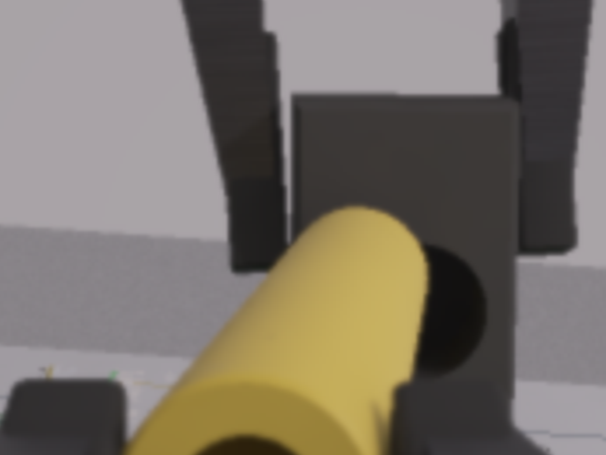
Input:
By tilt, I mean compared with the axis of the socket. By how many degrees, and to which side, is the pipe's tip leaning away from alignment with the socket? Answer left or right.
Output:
5.6 degrees, right

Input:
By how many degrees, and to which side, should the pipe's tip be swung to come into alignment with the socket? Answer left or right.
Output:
5.6 degrees, left

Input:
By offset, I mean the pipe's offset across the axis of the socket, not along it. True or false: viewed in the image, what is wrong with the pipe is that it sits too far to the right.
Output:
False

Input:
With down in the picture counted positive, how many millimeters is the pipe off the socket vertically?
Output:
-5.2 mm

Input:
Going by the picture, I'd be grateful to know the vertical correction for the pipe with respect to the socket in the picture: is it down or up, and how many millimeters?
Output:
Down, 5.2 mm

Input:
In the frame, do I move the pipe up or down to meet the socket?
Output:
down

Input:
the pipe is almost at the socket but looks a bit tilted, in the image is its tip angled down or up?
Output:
its tip is angled down.
